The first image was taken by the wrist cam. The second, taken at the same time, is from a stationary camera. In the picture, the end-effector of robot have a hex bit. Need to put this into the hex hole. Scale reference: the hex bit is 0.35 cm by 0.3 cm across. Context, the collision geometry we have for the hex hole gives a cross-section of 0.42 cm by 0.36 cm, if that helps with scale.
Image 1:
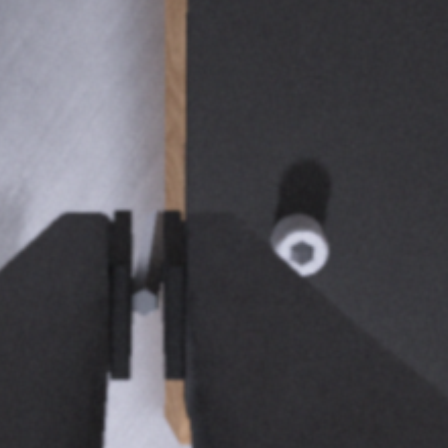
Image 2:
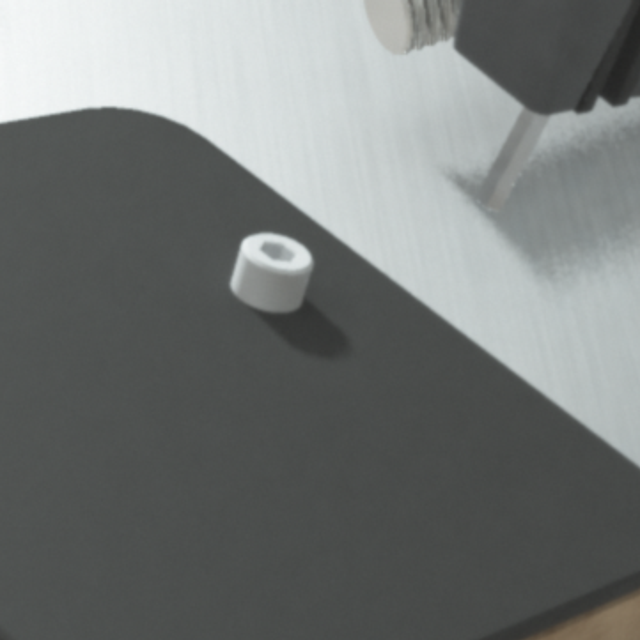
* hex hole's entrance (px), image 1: x=302, y=252
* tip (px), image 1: x=156, y=221
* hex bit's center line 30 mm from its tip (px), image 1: x=144, y=302
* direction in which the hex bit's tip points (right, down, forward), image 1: [0.06, -0.21, 0.98]
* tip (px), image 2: x=488, y=202
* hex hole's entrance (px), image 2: x=278, y=251
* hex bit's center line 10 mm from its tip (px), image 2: x=527, y=129
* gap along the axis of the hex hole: 7.2 mm
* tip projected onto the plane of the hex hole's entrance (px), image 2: x=469, y=258
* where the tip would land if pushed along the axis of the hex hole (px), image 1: x=156, y=200
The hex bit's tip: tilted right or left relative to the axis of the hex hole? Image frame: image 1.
right
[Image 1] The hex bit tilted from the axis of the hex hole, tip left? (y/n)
no
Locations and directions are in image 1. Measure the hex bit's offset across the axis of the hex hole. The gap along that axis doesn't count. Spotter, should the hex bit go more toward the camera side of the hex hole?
No
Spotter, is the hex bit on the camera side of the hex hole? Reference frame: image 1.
Yes
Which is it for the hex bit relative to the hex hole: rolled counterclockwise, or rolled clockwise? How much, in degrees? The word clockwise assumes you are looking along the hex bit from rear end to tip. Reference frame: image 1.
0°
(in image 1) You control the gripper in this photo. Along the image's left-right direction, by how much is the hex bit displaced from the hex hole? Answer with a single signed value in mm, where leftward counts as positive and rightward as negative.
+19.7 mm
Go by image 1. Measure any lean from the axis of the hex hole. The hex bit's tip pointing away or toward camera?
away
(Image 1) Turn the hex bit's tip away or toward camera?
toward
